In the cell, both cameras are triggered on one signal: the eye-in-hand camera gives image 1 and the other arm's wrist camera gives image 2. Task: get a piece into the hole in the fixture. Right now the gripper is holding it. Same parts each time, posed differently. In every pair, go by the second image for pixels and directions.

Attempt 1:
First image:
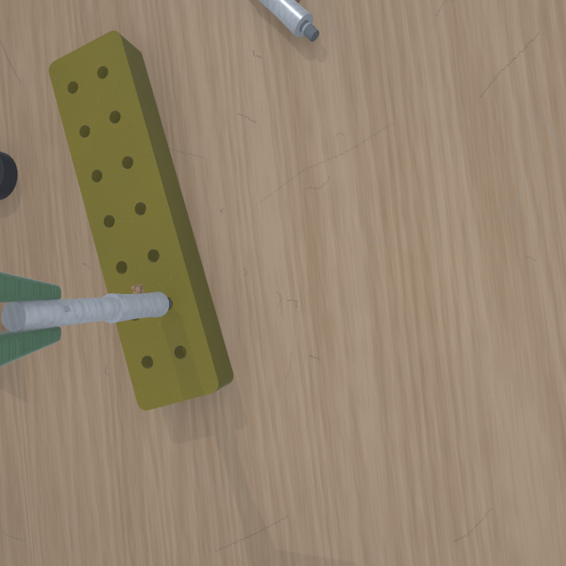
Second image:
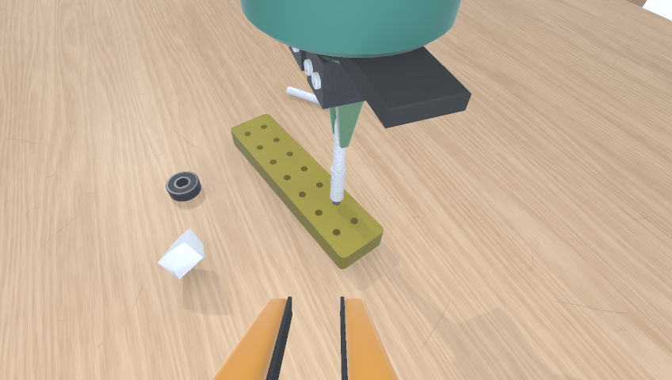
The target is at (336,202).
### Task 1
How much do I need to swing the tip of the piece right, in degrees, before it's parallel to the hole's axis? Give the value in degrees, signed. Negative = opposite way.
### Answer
0

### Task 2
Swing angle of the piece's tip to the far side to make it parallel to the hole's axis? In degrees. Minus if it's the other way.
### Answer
0

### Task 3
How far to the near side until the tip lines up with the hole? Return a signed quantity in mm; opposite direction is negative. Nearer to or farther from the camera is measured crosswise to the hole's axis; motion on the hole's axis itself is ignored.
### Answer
0.0

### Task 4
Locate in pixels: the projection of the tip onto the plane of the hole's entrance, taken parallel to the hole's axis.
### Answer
(336,202)

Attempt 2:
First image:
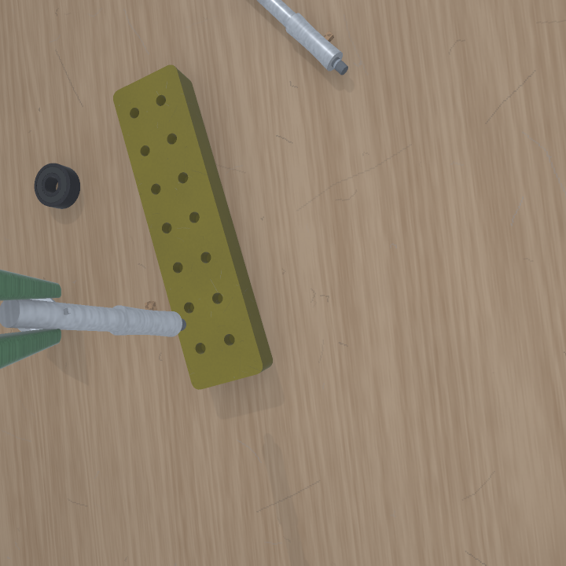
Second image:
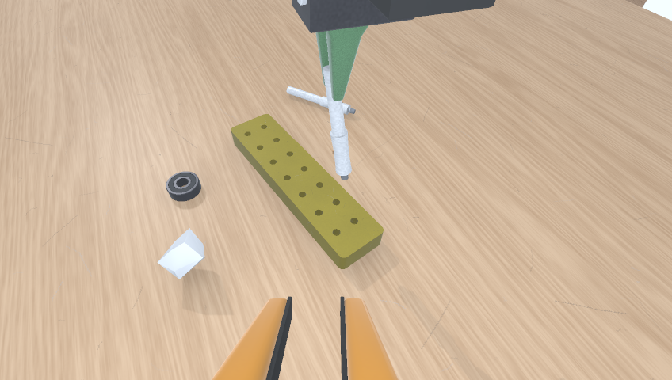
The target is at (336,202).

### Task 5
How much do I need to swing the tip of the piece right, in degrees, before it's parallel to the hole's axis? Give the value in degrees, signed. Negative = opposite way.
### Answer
-9

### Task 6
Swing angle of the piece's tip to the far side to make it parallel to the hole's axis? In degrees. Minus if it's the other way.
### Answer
4

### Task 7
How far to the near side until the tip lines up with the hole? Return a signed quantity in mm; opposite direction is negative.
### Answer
-6.3

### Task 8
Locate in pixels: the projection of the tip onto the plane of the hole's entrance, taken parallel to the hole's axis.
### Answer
(341,211)
